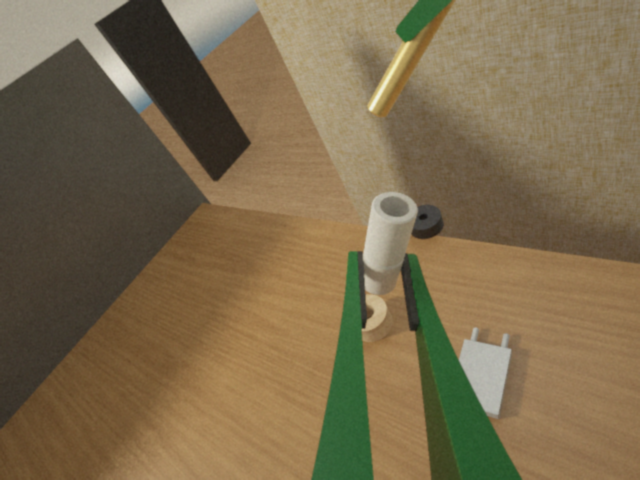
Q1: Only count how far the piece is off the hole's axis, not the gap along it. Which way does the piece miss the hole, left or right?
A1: left
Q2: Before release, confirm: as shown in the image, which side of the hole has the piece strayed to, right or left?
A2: Left
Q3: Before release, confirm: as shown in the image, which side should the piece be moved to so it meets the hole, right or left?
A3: Right
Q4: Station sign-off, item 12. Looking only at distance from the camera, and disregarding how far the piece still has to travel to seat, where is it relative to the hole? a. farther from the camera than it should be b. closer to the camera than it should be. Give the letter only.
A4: a
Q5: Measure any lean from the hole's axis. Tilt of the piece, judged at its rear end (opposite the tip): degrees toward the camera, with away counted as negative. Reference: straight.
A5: -11°
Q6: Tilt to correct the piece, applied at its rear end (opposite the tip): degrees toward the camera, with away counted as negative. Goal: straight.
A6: 11°
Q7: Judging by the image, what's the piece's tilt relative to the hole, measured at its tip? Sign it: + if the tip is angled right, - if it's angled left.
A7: -21°
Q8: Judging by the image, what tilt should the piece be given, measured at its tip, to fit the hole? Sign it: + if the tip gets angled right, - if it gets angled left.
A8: 21°
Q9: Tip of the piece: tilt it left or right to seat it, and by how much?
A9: Right by 21°
